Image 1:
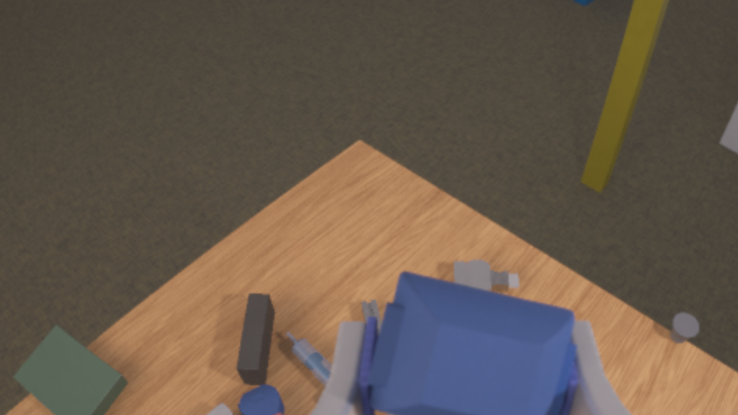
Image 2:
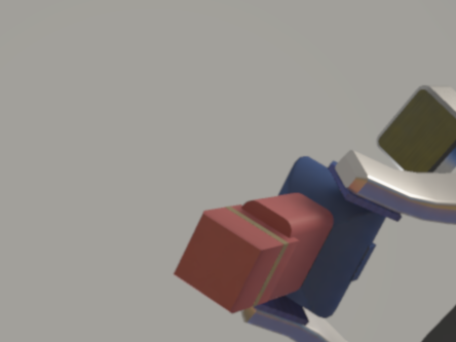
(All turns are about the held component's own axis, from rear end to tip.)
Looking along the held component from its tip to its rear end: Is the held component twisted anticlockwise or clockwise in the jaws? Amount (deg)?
13° anticlockwise
